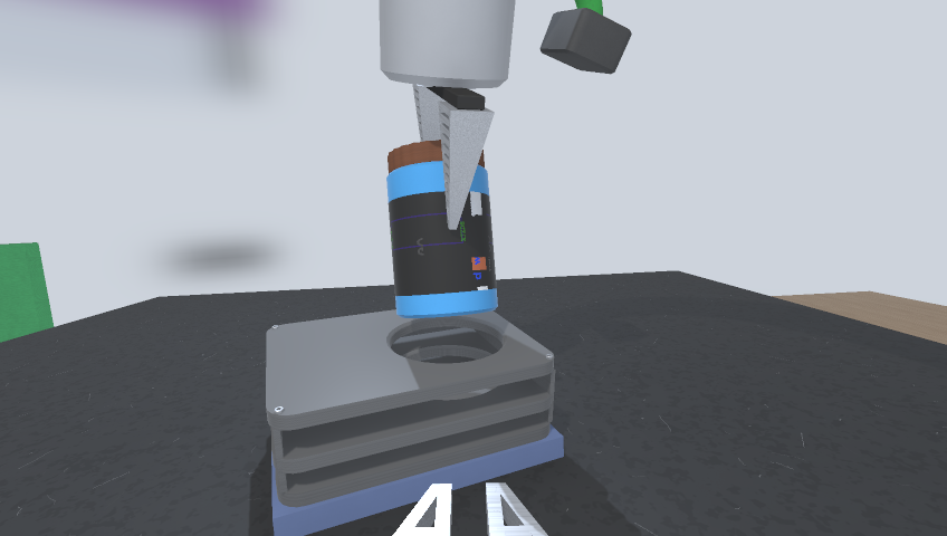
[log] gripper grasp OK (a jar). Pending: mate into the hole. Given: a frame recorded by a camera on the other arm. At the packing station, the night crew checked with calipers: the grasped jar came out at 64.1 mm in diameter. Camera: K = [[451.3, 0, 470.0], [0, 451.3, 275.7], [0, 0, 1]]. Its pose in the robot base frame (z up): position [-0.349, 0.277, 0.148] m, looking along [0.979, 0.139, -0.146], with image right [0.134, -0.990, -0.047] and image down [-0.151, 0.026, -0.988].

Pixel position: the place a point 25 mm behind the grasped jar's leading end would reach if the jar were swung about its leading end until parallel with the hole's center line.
x=447, y=274
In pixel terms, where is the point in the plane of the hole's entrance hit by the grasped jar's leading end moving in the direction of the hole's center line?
x=448, y=334
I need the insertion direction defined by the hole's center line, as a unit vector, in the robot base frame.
[0.11, 0.07, -0.99]
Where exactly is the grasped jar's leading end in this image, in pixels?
x=447, y=312
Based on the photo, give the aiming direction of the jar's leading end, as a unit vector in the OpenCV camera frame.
[0.08, 1.00, -0.01]
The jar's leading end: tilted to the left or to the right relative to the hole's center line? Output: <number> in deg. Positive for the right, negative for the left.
4
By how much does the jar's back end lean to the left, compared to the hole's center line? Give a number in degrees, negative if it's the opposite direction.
4
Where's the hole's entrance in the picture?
x=447, y=336
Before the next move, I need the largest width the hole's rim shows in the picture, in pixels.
114
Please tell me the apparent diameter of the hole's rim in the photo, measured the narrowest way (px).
45
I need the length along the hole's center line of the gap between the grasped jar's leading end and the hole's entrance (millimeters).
14.6
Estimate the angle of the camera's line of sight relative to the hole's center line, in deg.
67
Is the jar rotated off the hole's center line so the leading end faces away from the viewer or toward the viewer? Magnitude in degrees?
16 degrees toward
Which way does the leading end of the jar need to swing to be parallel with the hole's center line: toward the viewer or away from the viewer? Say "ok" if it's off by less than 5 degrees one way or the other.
Away
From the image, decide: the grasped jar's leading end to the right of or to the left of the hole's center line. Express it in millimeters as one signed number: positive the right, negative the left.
0.6
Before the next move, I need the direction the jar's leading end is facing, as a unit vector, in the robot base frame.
[-0.15, -0.05, -0.99]
